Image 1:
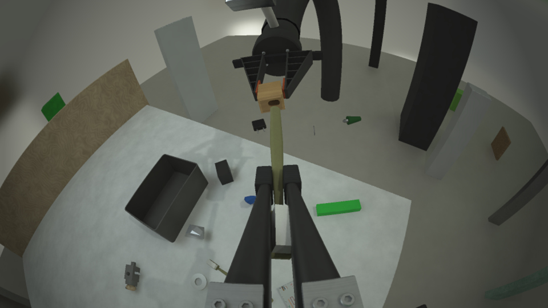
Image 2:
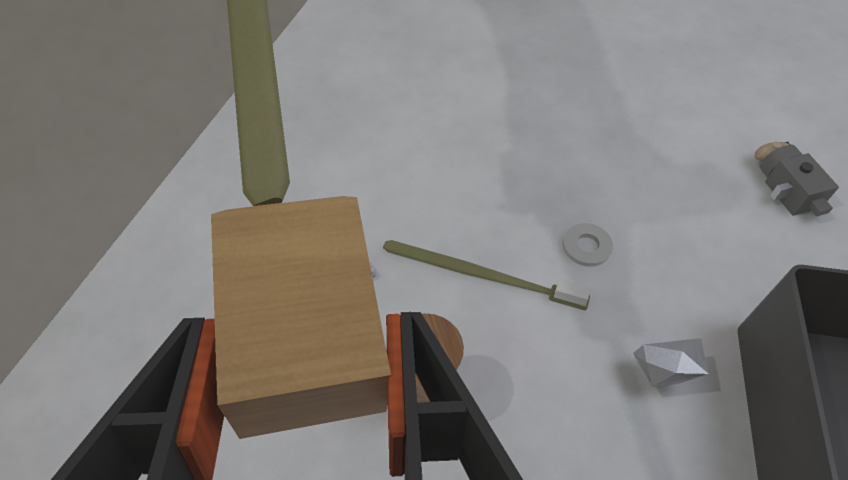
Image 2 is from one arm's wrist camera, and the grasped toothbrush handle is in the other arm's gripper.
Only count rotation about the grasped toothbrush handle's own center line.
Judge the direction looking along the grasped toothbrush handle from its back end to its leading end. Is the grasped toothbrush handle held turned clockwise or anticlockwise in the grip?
Clockwise
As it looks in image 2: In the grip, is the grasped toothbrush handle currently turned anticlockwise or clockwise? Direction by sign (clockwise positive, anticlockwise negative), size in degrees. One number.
-14
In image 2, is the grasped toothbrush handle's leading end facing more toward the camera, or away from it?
Toward
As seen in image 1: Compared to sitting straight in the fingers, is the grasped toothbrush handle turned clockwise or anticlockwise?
Clockwise
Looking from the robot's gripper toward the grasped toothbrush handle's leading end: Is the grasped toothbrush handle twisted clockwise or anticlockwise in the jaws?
Clockwise
